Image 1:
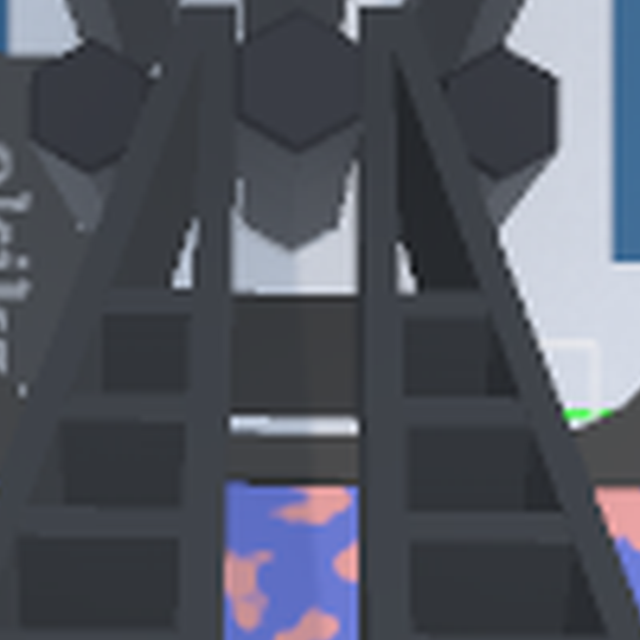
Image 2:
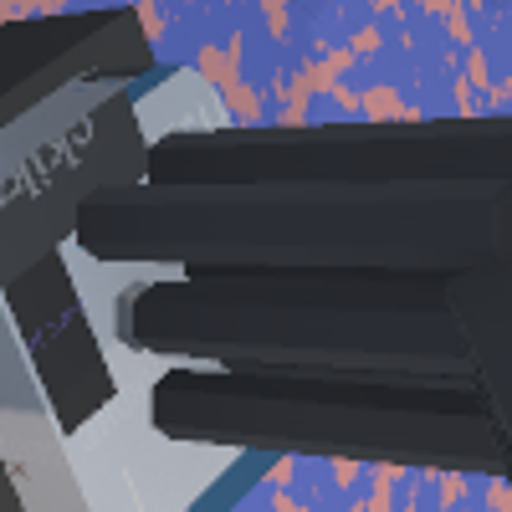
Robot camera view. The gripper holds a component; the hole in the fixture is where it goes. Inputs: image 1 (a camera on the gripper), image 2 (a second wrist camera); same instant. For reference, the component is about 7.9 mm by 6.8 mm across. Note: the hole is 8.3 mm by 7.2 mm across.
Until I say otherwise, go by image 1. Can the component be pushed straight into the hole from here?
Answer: Yes. It's lined up and straight, so push it straight in.
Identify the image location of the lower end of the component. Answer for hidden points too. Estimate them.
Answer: (291, 197)
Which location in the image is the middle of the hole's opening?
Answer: (289, 200)
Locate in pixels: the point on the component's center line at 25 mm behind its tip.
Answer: (293, 156)
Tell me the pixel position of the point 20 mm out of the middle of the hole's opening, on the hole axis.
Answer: (291, 169)
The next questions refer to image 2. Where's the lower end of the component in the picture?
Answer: (152, 317)
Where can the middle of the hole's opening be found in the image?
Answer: (138, 316)
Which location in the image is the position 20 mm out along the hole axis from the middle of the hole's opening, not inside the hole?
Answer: (282, 323)
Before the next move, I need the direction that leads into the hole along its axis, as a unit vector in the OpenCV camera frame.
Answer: [-0.68, 0.00, 0.73]
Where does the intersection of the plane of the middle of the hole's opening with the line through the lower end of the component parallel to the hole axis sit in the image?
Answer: (138, 316)
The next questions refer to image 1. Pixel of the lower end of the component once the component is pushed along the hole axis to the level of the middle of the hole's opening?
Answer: (291, 199)
